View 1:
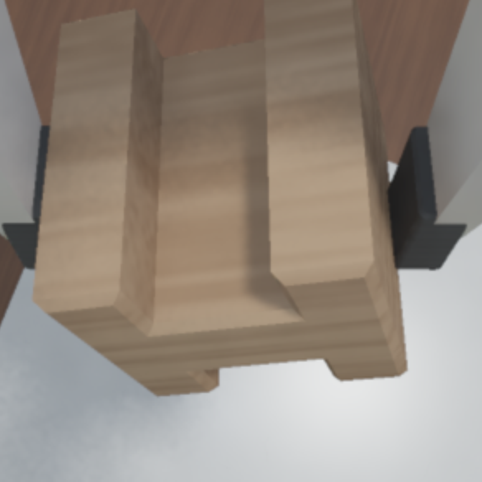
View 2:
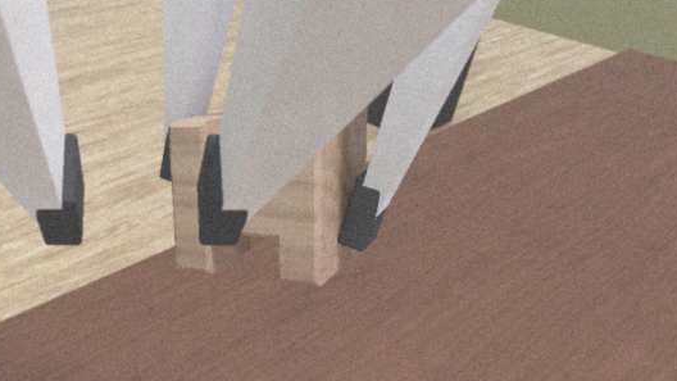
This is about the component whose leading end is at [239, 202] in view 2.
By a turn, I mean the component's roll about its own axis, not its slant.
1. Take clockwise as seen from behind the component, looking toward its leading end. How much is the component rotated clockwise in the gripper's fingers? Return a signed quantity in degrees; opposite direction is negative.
+17
